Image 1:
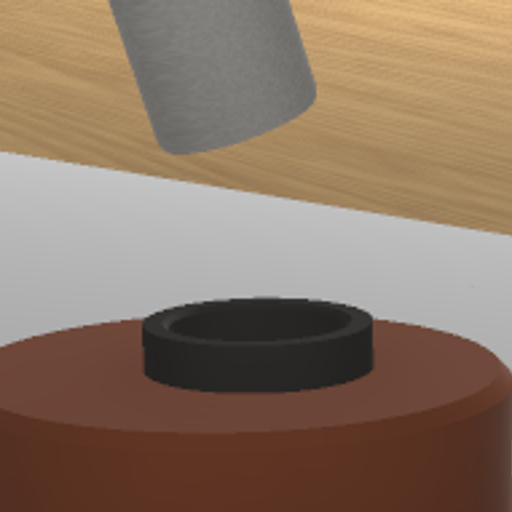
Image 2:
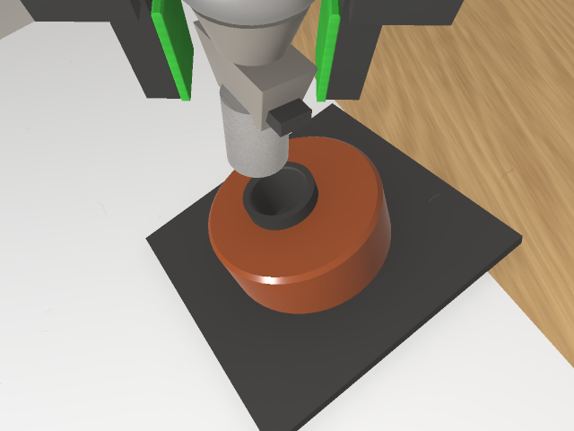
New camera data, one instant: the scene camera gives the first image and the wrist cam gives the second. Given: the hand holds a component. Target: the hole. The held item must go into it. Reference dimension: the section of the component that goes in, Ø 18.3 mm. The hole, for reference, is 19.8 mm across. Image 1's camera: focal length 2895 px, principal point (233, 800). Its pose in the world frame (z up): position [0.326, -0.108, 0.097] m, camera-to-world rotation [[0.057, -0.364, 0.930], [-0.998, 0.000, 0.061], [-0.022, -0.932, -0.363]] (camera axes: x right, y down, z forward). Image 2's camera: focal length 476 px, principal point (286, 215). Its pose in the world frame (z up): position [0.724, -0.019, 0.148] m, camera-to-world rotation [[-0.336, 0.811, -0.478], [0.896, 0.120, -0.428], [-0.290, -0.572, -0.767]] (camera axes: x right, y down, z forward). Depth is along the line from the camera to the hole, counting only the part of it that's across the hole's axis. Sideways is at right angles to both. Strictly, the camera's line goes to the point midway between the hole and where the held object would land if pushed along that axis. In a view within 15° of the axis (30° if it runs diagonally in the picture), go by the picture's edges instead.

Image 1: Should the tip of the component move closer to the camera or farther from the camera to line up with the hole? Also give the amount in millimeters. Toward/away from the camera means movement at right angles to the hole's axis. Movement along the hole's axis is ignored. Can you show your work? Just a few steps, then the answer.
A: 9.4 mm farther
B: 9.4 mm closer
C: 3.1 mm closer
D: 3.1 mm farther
Image 1: tip at (239, 122), hole at (257, 321)
Image 2: tip at (257, 155), hole at (277, 190)
Let g be the gap along the axis, d the offset away from image 1's camera, and s the offset to the right in image 1
s ≈ -1.6 mm
In image 1 it looks 21.4 mm out along the axis: 0.98 g + 0.21 d = 21.4
In image 2 it looks 11.9 mm out along the axis: 0.68 g - 0.57 d + 0.45 s = 11.9
Solving: g = 21.2 mm, d = 3.1 mm
So: C
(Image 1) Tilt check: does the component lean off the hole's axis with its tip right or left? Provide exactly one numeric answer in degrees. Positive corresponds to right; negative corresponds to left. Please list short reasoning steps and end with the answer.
Tip at (239, 122)
10 mm back along its center line: (210, 34)
If it were straight, that would be at (237, 28)
The difference has a component of 27.3 px left
At about 9.34 px/mm, that's 27.3 / 9.34 = 2.9 mm
Its rear end leans asin(2.9 / 10) = 17° that way, so its tip points right
So: 17
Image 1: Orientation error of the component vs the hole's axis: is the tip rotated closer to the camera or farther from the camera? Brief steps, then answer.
If it were straight, the component would be seen about 82° from end-on
It's seen about 77° from end-on
Its rear end leans 82 - 77 = 5° closer to the camera, so its tip points farther from the camera
So: Farther
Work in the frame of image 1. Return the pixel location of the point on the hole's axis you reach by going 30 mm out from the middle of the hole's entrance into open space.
(252, 42)
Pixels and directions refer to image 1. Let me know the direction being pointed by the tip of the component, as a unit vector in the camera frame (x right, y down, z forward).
[0.31, 0.85, 0.43]
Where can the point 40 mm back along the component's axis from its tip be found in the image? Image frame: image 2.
(252, 34)
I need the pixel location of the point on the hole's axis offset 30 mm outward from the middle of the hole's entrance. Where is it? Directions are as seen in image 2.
(246, 126)
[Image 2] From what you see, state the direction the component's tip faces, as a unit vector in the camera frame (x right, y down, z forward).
[-0.02, 0.60, 0.80]
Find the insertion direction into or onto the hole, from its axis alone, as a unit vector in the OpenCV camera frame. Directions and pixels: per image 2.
[0.29, 0.57, 0.77]
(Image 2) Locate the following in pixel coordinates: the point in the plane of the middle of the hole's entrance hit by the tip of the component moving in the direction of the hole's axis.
(279, 198)
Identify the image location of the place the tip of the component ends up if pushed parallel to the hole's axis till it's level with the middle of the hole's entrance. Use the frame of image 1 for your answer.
(243, 315)
